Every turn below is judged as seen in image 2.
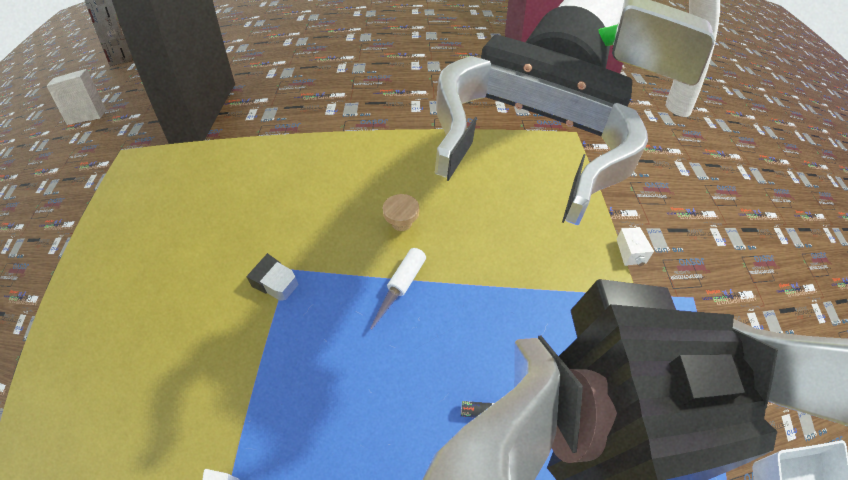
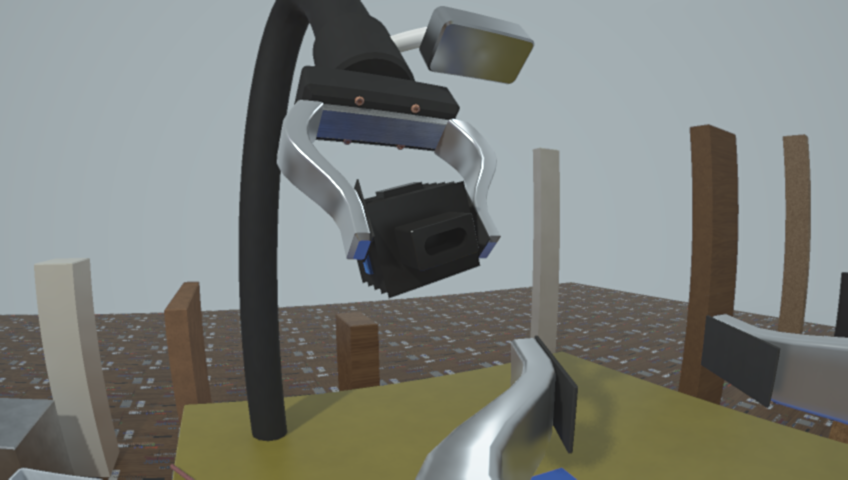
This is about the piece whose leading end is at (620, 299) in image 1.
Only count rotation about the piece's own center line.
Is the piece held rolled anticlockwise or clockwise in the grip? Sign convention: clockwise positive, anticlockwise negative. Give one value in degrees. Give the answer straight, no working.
-17

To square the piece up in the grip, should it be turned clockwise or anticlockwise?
Clockwise
